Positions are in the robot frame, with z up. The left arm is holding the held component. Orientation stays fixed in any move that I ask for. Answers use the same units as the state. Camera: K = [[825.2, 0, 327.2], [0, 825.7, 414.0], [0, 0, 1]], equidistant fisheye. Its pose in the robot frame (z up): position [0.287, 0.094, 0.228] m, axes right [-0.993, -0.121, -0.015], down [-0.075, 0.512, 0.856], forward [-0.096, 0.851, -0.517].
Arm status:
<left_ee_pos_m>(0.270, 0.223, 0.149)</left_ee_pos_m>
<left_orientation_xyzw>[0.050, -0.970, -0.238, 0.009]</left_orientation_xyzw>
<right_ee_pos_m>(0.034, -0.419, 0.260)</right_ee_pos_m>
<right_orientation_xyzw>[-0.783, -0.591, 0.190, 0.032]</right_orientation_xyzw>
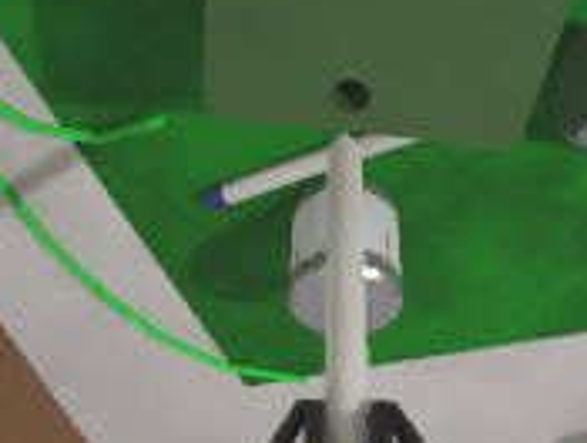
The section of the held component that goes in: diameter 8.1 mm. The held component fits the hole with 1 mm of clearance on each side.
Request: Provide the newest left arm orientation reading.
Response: [0.050, -0.970, -0.238, 0.009]
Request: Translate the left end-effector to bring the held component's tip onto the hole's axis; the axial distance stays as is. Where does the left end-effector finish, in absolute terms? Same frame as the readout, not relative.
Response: (0.270, 0.213, 0.149)
